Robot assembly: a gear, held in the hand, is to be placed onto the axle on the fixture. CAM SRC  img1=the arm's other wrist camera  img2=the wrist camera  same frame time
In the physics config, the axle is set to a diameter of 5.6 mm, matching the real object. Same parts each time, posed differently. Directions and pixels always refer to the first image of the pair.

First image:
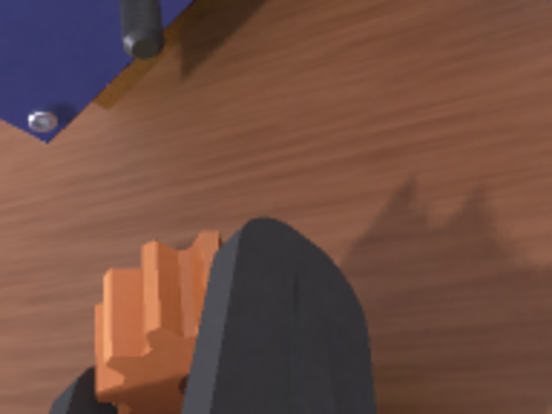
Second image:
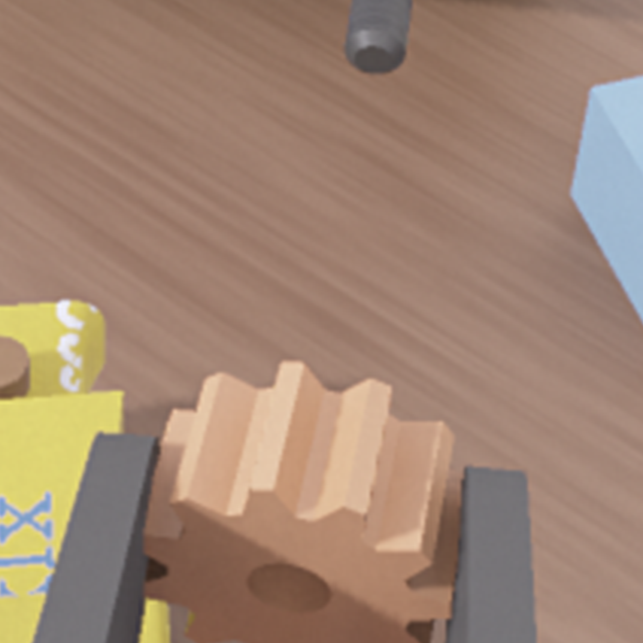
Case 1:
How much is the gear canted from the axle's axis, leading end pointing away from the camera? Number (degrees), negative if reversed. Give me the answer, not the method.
-3
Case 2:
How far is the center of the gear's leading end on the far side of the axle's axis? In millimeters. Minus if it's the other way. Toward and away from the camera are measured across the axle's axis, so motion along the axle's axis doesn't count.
3
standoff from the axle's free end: 41 mm

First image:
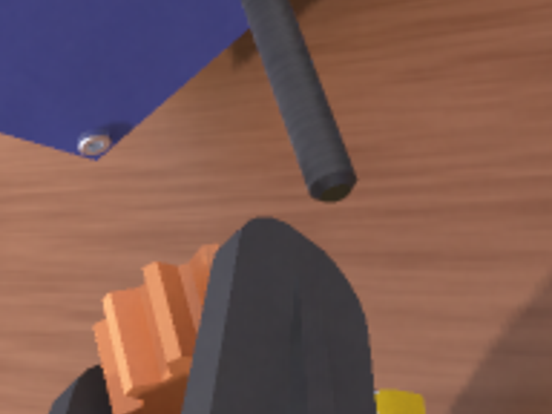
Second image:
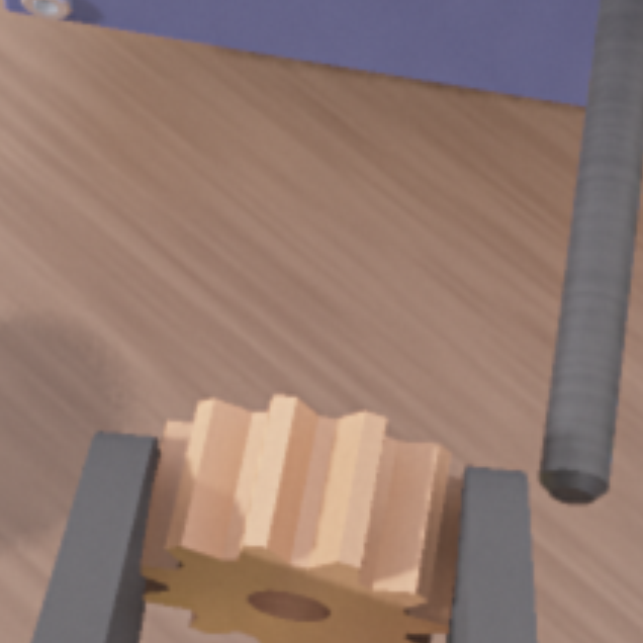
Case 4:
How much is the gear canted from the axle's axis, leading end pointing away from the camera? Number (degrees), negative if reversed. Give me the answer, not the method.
0
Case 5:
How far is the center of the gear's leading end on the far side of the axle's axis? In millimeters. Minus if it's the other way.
9
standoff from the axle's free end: 2 mm

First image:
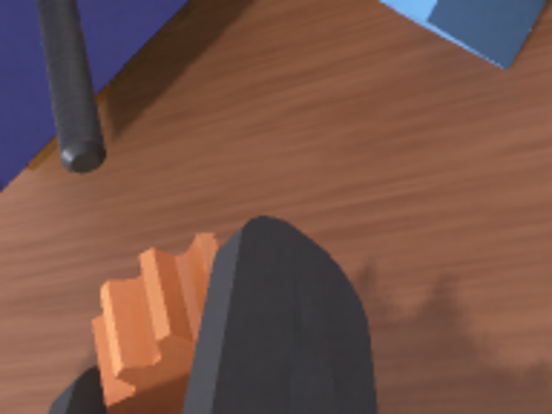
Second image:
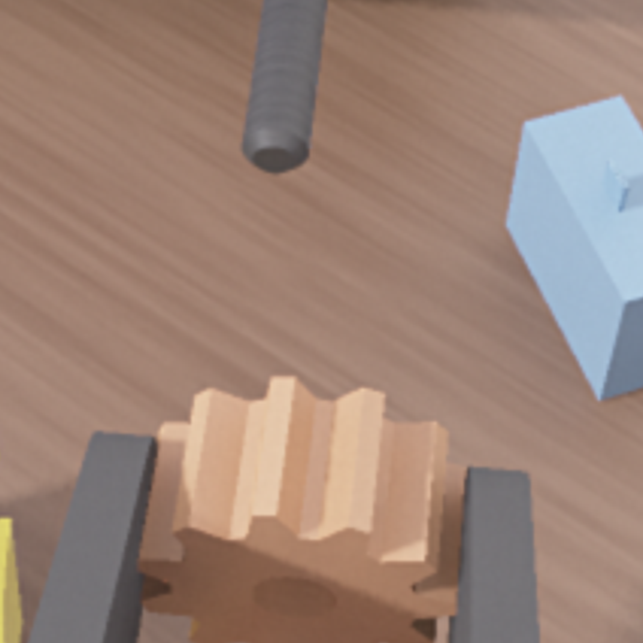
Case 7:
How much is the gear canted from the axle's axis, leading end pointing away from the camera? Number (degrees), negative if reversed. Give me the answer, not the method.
-1
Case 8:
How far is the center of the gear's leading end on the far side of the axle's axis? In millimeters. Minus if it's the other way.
2
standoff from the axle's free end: 22 mm

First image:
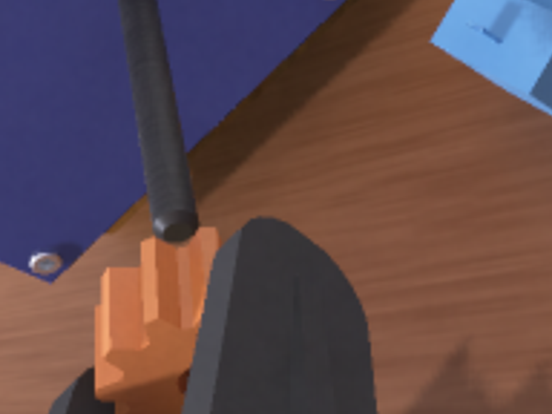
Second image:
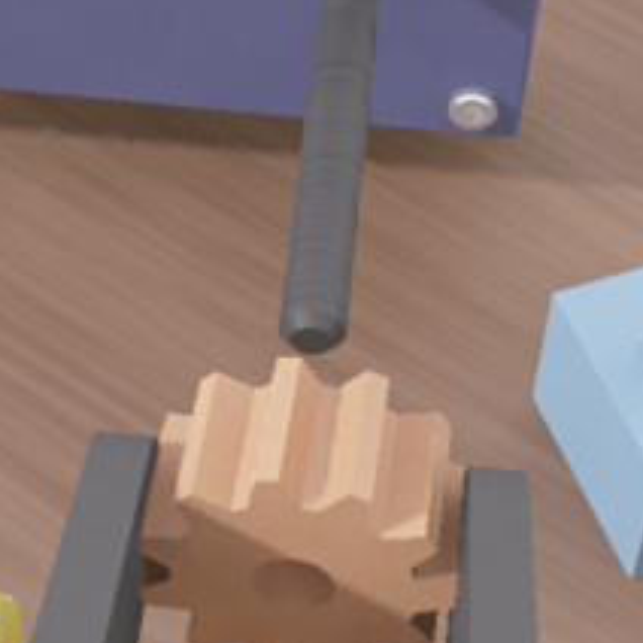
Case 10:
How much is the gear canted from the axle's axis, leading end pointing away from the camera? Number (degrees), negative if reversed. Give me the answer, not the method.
1
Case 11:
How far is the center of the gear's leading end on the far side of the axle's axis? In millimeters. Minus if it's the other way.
-1
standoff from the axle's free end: 11 mm

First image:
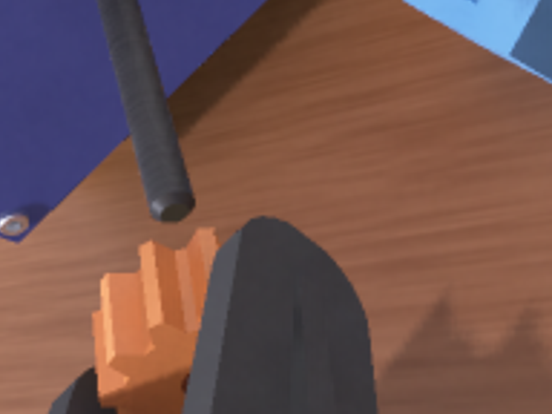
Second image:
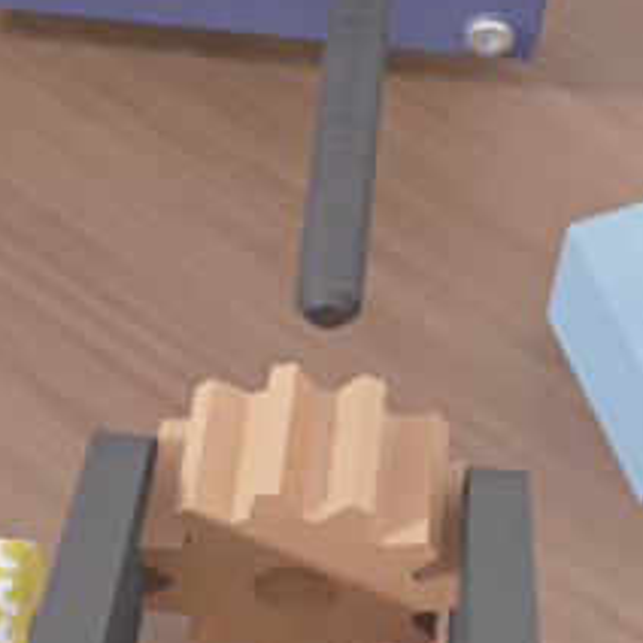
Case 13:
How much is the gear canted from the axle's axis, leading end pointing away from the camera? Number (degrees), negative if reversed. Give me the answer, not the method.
5
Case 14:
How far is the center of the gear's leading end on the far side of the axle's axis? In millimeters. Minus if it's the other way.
0
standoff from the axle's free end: 13 mm
